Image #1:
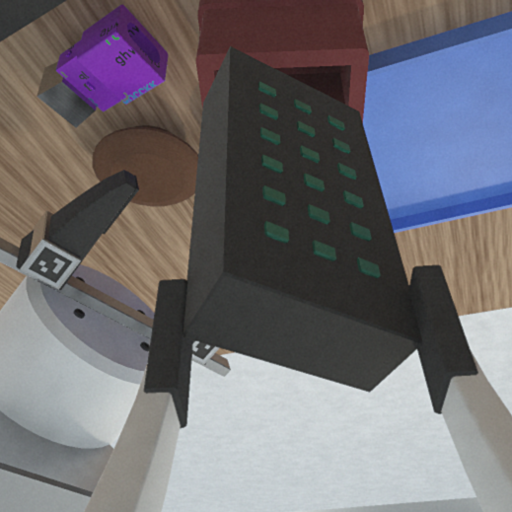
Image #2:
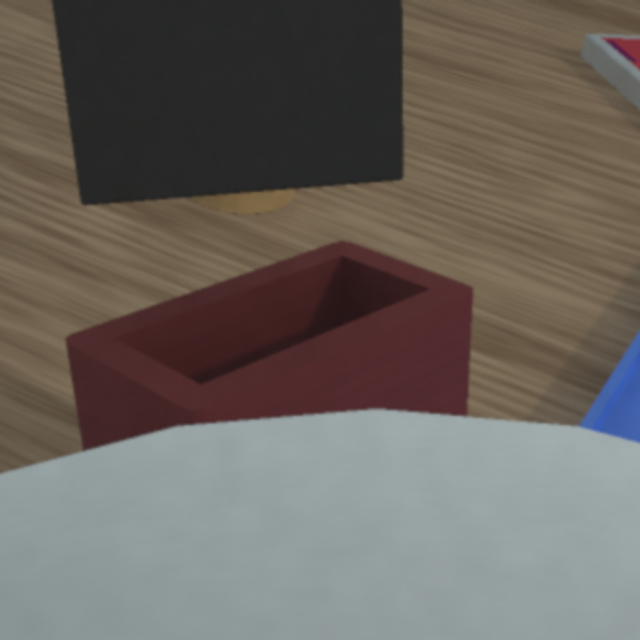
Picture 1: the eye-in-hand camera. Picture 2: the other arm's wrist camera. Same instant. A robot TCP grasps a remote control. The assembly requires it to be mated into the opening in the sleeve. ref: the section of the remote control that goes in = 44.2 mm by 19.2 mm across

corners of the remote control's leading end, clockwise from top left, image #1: x=230, y=47, x=357, y=111, x=326, y=156, x=205, y=101
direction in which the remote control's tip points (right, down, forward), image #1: [-0.04, -0.72, 0.70]
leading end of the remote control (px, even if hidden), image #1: x=282, y=106
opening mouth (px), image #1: x=283, y=95
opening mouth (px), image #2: x=280, y=312
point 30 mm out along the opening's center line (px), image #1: x=284, y=148
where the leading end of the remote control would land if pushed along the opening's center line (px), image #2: x=245, y=298
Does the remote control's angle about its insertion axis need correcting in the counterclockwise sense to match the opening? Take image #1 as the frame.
Yes.
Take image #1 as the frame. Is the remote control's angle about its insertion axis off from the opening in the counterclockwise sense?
No.
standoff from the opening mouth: 0.0189 m
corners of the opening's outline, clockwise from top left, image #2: x=113, y=338, x=342, y=255, x=430, y=288, x=200, y=384
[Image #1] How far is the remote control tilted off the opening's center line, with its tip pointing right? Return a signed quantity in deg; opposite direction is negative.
-2
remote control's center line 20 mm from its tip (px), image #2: x=226, y=29
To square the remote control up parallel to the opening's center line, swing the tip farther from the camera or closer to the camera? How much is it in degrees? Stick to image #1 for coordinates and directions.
closer, 4°
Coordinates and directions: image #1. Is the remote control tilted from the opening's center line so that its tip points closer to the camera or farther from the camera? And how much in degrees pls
farther, 4°
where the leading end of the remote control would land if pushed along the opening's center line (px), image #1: x=281, y=74
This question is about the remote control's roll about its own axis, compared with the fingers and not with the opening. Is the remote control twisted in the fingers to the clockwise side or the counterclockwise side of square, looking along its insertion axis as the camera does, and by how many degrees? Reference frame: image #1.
the clockwise side, 30 degrees
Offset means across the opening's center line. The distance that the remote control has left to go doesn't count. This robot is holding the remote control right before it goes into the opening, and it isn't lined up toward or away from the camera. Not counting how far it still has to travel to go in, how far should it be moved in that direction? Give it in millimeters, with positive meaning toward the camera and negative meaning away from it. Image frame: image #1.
-7.5 mm
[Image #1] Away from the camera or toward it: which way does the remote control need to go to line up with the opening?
away
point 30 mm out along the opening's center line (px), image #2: x=270, y=108
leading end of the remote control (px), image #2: x=237, y=177
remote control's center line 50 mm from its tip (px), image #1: x=292, y=205
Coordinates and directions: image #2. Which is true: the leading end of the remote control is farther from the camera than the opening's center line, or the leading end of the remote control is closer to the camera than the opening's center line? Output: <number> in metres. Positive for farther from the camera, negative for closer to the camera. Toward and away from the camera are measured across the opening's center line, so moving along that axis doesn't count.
0.0055
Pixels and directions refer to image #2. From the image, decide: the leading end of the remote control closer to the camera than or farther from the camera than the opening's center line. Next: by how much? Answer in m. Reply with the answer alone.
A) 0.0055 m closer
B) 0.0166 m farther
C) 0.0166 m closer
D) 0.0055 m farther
D
